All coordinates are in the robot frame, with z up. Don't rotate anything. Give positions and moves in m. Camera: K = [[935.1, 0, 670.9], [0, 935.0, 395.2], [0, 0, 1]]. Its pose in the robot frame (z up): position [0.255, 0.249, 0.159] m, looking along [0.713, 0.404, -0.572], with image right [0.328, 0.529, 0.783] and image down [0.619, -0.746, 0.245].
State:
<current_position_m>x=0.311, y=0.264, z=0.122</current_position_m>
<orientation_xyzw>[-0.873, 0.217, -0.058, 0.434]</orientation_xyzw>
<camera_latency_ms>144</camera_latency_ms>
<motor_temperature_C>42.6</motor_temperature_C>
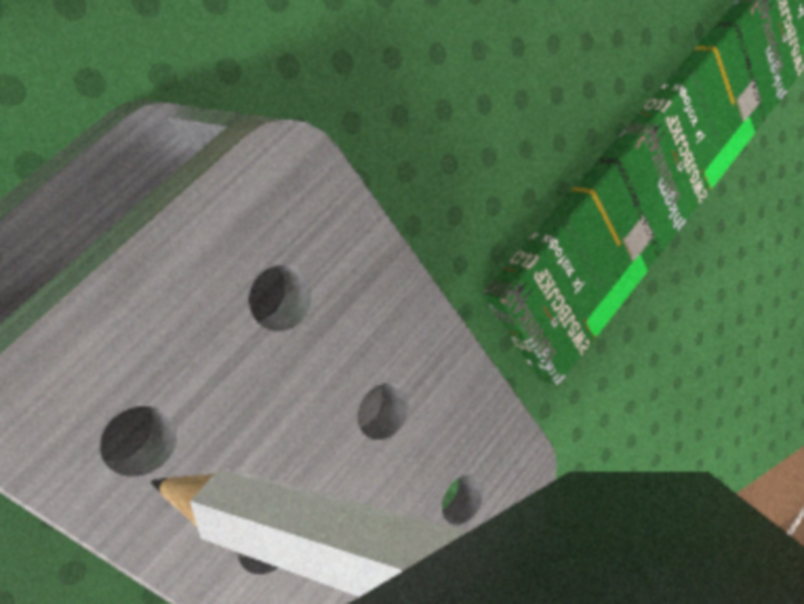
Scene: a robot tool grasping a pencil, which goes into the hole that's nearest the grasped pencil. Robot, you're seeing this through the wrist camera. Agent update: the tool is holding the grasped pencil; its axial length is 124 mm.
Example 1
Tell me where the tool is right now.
x=0.311, y=0.264, z=0.122
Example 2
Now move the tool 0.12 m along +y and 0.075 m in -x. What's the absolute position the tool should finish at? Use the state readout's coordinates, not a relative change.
x=0.236, y=0.384, z=0.122
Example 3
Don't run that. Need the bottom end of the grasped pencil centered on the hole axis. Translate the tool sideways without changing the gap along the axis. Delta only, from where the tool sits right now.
x=0.002, y=0.003, z=0.000
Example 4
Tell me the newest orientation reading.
[-0.873, 0.217, -0.058, 0.434]
